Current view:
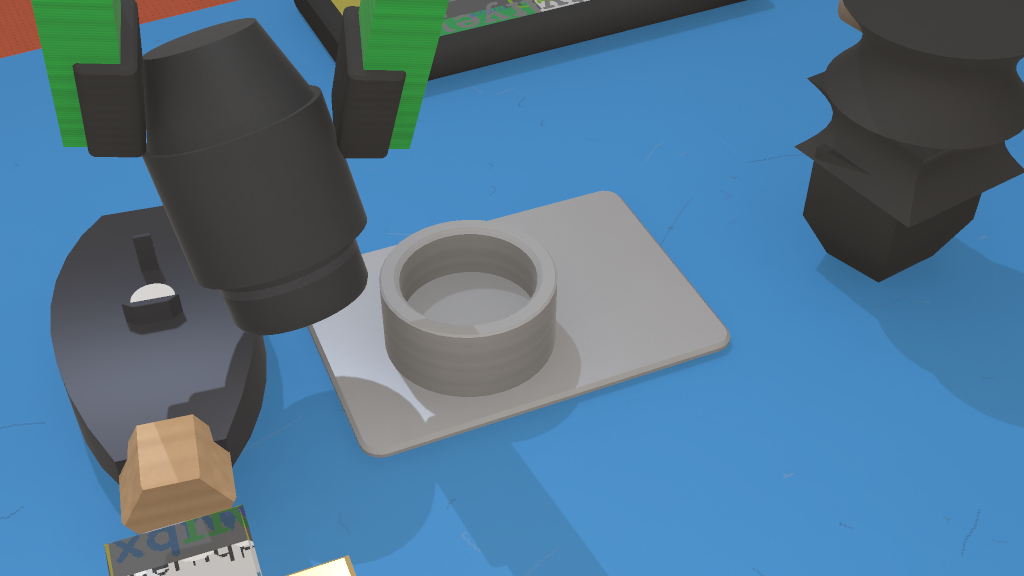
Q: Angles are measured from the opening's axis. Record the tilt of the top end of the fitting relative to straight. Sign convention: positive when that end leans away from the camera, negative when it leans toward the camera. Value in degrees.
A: 20°

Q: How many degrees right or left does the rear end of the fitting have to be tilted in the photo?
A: 14° right.

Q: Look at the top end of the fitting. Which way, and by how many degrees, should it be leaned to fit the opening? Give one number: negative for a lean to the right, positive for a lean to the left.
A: -14°

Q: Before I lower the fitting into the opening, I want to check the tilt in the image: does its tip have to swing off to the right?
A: No

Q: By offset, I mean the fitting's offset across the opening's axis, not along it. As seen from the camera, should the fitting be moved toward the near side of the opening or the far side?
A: far

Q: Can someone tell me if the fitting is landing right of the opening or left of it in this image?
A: It's landing left of it.

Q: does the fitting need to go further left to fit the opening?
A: no
